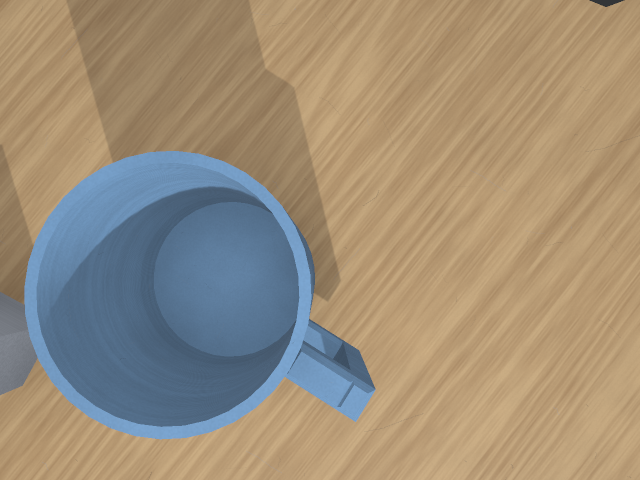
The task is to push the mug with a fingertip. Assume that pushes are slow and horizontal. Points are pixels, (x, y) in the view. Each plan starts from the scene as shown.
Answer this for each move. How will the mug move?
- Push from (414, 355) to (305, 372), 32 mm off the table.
It slides, and turns clockwise by about 15° (seen from above).
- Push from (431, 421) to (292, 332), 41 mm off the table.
It slides along with almost no turn.
